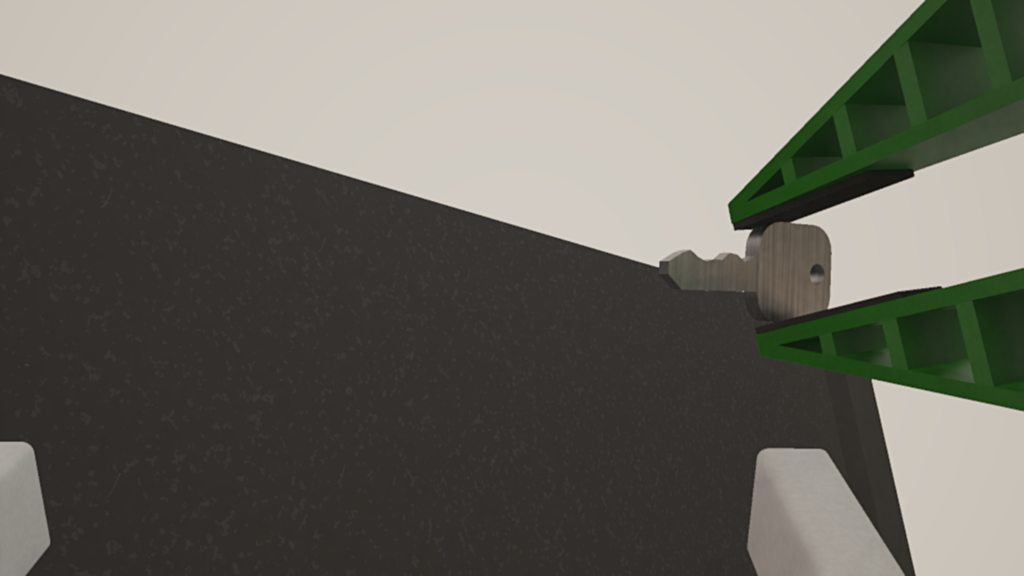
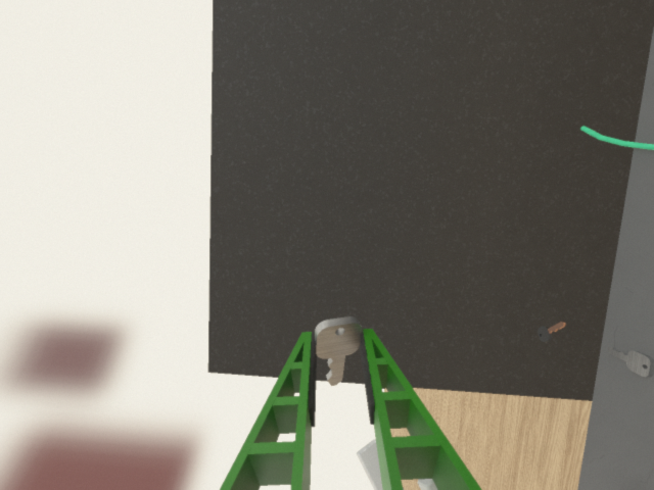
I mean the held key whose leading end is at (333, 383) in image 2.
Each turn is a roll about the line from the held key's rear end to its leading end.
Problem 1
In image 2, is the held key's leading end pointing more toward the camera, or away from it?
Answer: Away
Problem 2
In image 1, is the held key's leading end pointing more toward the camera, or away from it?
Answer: Toward
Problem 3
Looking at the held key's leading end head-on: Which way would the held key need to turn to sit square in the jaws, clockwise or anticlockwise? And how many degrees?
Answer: Anticlockwise, 13°
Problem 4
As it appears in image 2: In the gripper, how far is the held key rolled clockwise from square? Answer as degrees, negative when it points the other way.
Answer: -13
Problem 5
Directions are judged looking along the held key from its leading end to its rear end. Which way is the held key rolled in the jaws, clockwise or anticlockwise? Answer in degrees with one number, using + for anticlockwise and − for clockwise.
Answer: -13
